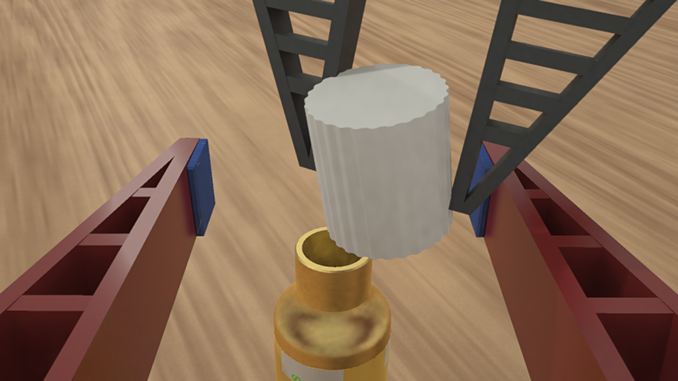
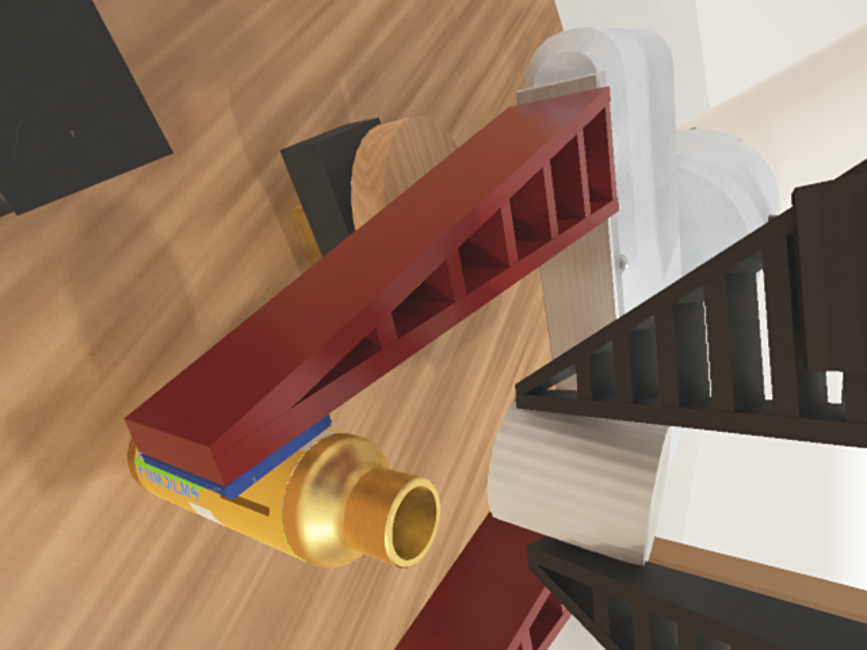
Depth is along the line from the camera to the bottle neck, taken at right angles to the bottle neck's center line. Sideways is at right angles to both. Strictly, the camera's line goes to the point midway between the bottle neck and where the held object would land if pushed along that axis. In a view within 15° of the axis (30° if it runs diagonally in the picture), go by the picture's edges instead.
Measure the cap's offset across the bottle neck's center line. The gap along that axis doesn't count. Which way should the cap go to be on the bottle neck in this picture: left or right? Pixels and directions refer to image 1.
left

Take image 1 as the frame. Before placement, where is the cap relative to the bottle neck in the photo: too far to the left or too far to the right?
It's too far to the right.

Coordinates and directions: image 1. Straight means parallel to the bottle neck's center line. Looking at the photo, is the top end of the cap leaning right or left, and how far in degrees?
Left, 9°

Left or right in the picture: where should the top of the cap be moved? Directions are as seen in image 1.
Right

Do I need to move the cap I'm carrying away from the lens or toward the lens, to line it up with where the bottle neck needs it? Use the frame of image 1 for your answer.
I need to move it away from the lens.

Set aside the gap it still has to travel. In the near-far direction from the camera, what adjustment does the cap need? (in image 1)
Move it farther from the camera.

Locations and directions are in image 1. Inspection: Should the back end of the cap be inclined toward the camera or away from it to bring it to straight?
The back end should be inclined 5° away from the camera.

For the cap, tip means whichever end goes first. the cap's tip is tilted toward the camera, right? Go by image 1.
no
